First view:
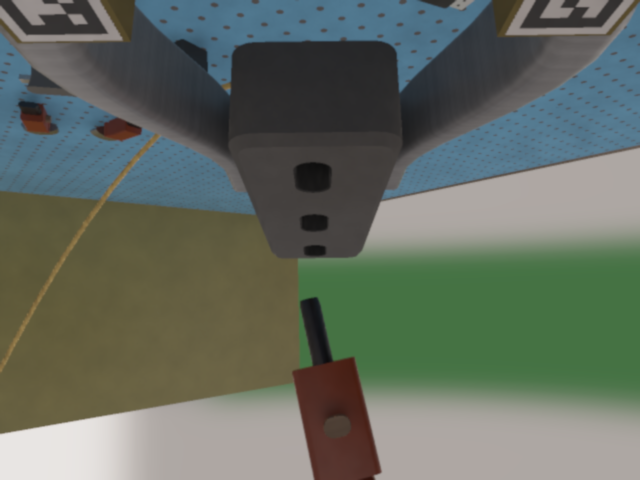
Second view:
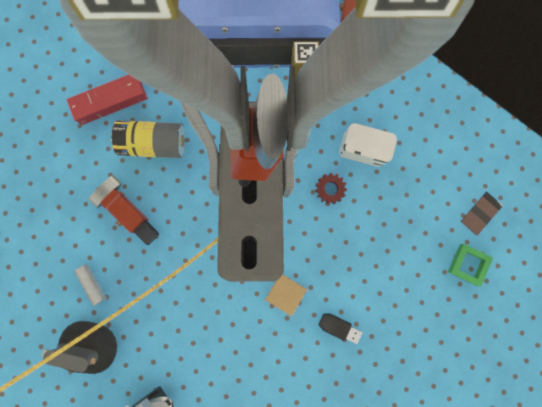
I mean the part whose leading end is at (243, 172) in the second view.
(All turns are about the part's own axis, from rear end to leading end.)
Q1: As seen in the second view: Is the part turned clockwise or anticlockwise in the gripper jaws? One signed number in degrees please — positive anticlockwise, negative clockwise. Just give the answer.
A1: 0
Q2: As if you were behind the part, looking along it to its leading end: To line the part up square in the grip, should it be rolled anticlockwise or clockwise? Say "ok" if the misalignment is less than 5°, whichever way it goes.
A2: ok
